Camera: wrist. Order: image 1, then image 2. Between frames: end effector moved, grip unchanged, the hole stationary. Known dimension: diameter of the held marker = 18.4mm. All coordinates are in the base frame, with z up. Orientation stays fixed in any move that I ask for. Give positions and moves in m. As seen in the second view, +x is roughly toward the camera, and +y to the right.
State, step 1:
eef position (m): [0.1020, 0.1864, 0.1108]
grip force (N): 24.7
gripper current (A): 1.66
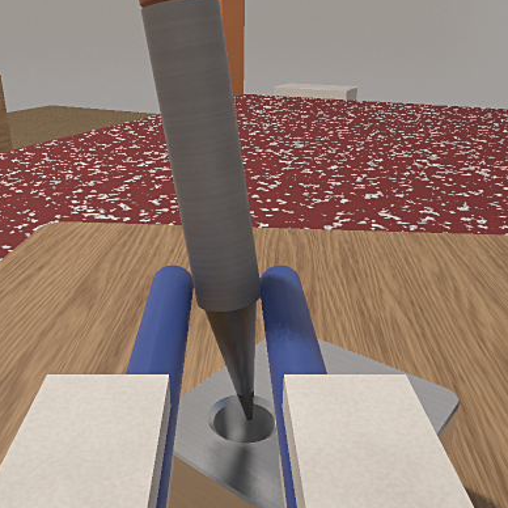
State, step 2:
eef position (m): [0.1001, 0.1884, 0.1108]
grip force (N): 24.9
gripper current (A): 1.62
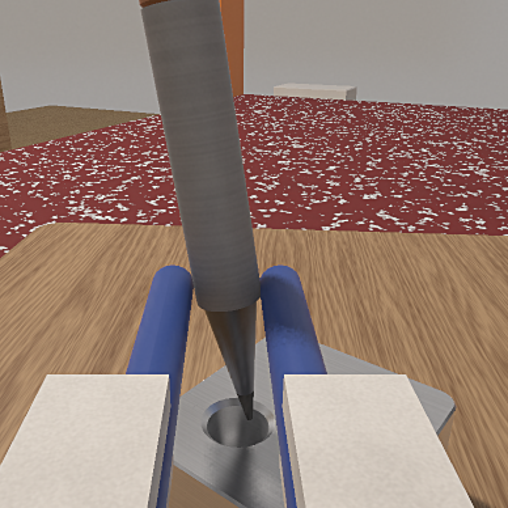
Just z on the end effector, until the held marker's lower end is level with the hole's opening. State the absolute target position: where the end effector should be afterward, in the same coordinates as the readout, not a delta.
[0.1001, 0.1884, 0.1081]
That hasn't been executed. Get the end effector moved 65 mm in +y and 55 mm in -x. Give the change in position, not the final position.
[-0.0550, 0.0650, 0.0000]
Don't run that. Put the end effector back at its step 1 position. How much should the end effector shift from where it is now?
[0.0019, -0.0020, 0.0000]
